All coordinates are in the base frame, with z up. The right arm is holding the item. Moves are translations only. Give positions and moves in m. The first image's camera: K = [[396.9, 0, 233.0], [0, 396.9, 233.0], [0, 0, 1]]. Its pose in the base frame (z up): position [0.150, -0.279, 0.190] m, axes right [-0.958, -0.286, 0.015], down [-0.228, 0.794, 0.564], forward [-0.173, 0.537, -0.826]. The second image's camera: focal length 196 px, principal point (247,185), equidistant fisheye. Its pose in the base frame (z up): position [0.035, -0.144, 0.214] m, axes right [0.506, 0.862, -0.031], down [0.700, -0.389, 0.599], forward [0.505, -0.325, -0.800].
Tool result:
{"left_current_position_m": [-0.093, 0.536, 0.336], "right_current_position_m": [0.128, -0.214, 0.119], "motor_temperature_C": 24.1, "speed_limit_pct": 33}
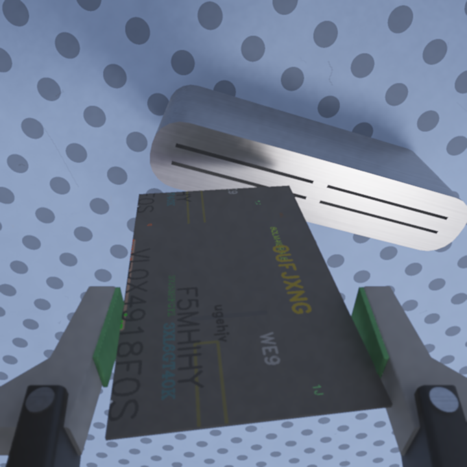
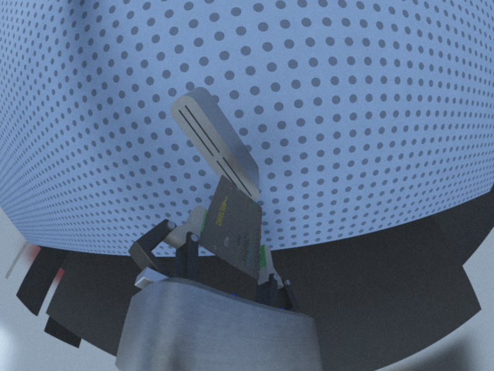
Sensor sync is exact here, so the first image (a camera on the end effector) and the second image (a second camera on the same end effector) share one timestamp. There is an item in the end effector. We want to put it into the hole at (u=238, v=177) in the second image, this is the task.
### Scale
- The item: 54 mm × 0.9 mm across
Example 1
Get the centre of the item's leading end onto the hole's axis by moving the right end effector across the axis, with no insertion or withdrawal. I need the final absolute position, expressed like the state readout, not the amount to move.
[0.118, -0.214, 0.119]

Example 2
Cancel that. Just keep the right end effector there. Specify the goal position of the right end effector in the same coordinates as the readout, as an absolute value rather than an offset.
[0.128, -0.214, 0.119]
